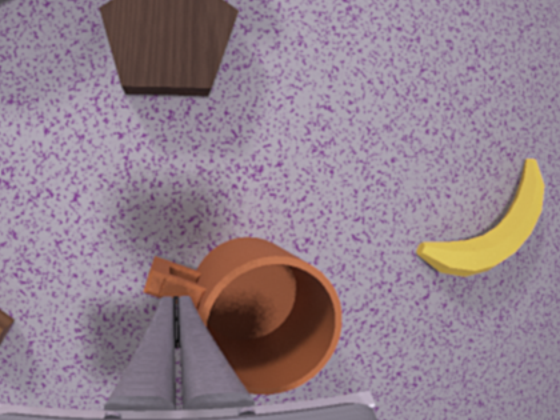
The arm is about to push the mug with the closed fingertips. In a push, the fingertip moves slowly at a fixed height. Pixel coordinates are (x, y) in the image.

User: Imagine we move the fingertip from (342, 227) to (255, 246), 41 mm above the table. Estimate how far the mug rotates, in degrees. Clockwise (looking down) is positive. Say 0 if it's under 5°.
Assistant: -18
